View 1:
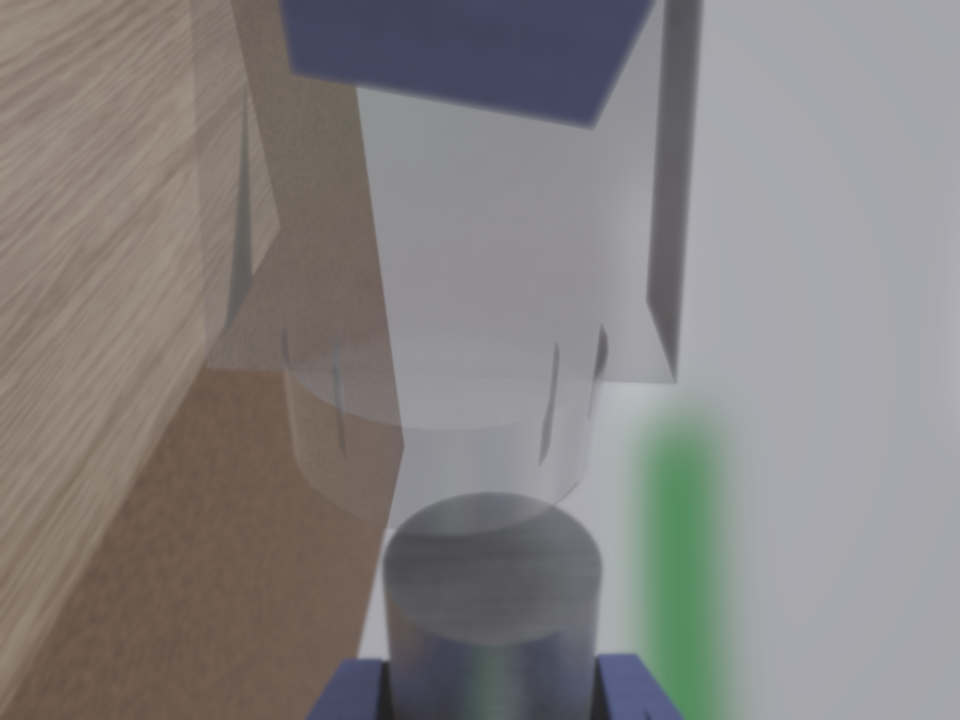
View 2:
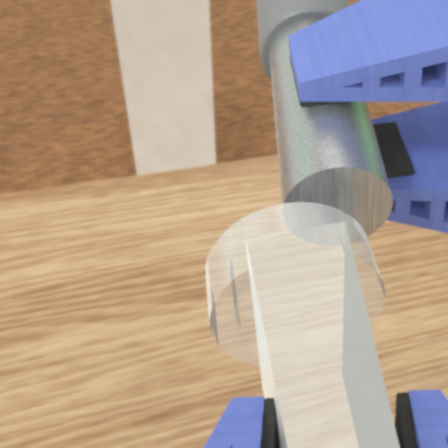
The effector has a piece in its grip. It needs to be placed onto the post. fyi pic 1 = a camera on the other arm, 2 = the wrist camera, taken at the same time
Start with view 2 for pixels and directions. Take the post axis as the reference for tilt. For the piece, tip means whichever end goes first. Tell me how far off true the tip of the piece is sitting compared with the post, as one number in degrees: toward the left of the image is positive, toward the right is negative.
6°
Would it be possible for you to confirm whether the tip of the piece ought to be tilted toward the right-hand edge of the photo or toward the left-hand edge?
It ought to be tilted toward the right-hand edge.
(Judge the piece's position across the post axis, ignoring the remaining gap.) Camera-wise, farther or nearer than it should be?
Farther
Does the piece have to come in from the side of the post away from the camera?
Yes
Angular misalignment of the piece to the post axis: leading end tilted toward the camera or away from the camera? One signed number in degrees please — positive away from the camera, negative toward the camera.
+2
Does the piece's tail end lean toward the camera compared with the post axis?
yes
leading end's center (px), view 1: (445, 429)
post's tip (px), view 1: (492, 559)
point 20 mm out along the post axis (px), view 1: (492, 352)
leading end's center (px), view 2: (288, 262)
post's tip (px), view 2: (338, 208)
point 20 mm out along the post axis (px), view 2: (354, 304)
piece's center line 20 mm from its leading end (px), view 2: (311, 365)
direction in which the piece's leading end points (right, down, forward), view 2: [-0.20, -0.61, 0.77]
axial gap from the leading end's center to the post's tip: 7 mm
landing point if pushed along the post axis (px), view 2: (285, 229)
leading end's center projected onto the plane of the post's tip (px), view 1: (447, 494)
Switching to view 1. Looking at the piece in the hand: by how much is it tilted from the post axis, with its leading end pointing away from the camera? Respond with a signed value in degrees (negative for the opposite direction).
+5
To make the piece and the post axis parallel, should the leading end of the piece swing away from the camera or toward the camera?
toward
